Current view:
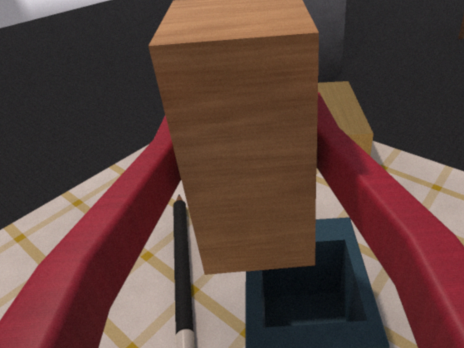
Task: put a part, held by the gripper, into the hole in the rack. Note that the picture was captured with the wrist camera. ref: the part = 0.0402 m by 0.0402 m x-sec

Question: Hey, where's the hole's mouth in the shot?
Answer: (308, 279)

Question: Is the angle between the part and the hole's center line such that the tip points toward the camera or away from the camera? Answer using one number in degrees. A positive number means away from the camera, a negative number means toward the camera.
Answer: 1

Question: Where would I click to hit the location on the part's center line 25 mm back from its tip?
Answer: (252, 181)

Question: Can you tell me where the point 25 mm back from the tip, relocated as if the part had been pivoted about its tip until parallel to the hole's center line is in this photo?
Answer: (254, 180)

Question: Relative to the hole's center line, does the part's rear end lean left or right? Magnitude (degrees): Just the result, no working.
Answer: left, 1 degree

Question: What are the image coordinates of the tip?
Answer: (257, 228)

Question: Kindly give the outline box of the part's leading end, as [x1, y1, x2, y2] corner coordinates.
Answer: [204, 190, 314, 274]

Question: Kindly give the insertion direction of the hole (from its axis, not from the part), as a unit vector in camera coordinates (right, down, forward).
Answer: [0.04, 0.83, 0.55]

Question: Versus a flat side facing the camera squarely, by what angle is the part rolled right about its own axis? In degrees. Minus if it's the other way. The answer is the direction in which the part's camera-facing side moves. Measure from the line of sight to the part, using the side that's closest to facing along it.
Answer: -2

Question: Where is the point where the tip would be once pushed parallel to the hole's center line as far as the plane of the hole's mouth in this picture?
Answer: (261, 272)

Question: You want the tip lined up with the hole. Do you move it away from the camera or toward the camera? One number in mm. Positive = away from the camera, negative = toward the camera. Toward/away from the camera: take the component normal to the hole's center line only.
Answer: -4

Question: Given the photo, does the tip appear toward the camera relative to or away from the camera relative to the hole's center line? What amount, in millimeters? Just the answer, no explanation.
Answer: away, 4 mm

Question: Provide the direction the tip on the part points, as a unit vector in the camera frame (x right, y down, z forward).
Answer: [0.06, 0.82, 0.57]
